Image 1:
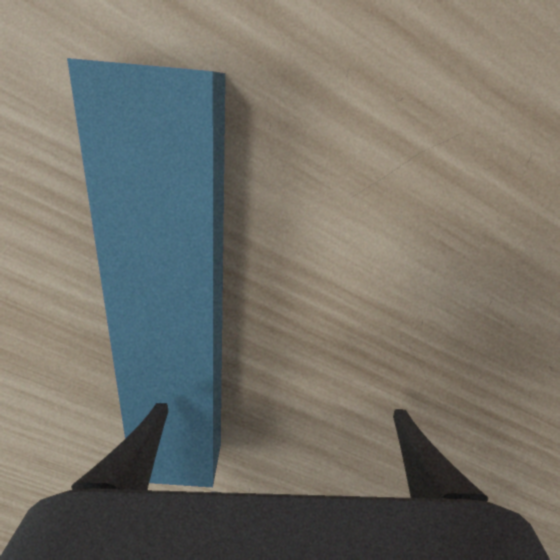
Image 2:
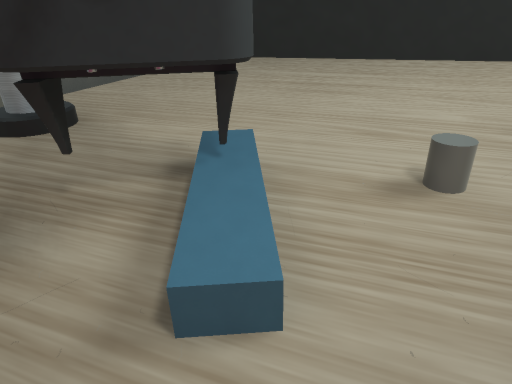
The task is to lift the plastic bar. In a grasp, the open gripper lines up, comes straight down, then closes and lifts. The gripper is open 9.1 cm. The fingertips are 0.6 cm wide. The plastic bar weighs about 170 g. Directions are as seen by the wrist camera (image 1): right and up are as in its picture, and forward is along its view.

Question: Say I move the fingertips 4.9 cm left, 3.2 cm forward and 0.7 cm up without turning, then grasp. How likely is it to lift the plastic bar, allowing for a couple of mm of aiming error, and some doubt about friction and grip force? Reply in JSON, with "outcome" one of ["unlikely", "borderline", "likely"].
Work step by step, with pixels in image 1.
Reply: Open fingertips: (86, 370) and (272, 375)
Their height above the table: 0.5 cm
Way in: clear.
The fingers overlap it by 2.0 cm from their tips.
Width at the pads: 4.1 cm
Once gripped, the pads press on it head-on.
Weight: about 170 g
Center of mass: (169, 317), 3.7 cm horizontally from the middle of where it's gripped
The pads can hold that.
Answer: {"outcome": "likely"}

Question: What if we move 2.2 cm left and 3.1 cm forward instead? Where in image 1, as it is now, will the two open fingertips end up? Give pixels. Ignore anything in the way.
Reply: (140, 386) and (328, 391)

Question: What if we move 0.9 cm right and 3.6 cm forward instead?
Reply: (208, 383) and (390, 387)

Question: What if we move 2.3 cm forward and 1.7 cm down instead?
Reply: (182, 426) and (378, 432)

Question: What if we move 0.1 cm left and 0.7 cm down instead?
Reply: (165, 424) and (391, 430)
